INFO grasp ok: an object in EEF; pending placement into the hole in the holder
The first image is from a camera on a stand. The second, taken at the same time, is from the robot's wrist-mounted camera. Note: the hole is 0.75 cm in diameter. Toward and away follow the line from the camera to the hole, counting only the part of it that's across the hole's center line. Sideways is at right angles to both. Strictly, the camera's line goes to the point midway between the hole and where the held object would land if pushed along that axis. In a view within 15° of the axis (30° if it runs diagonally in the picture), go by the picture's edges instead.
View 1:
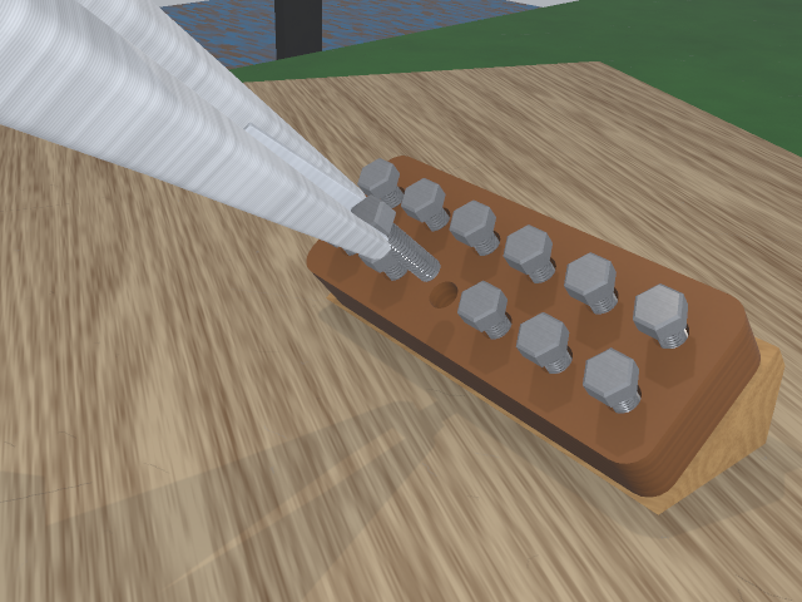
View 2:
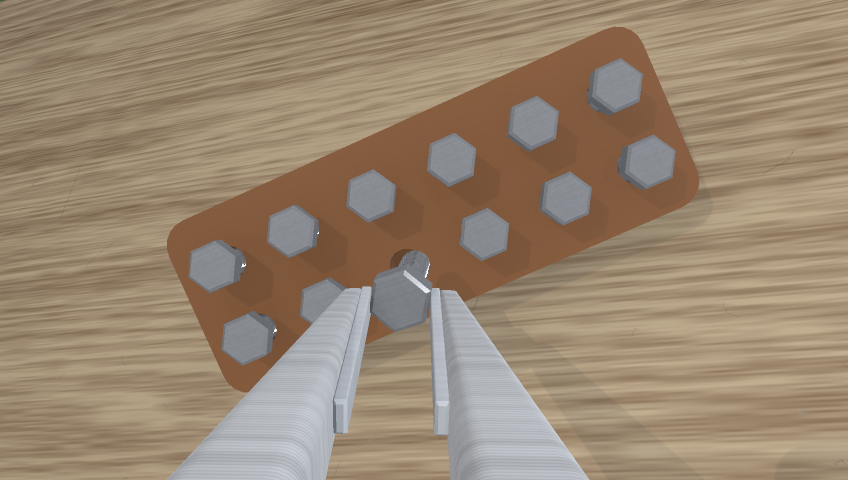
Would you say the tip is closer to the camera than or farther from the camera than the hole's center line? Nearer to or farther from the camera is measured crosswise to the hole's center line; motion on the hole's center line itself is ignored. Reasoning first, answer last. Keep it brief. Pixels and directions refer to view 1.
Tip at (430, 271), hole at (443, 294)
Gap along the axis ≈ 12.0 mm
Pushed straight in, it lands at (452, 298)
Its miss has a component of 8.6 px closer to the camera
Scale that way ≈ 3.13 px/mm
Offset = 8.6 / 3.13 = 2.7 mm
Final answer: closer
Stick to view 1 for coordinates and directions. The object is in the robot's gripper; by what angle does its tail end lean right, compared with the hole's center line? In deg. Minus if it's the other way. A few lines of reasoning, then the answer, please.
Tip at (430, 271)
20 mm back along its center line: (375, 225)
If it were straight, that would be at (389, 218)
The difference has a component of 15.2 px left
At about 4.72 px/mm, that's 15.2 / 4.72 = 3.2 mm
Its tail end leans asin(3.2 / 20) = 9° that way, so its tip points right
Final answer: -9
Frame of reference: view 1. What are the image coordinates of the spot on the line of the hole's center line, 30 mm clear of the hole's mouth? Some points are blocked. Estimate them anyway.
(384, 220)
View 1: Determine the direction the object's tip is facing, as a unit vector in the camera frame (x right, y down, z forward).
[0.60, 0.48, 0.64]
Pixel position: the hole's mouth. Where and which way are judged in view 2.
(406, 265)
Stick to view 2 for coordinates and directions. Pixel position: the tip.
(415, 264)
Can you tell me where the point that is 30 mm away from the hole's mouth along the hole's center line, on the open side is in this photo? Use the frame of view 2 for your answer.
(395, 281)
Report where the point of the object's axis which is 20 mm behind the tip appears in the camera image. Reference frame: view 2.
(402, 294)
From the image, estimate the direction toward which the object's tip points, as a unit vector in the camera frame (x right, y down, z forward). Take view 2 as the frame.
[0.10, -0.21, 0.97]
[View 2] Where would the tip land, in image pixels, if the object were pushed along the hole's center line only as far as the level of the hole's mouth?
(418, 259)
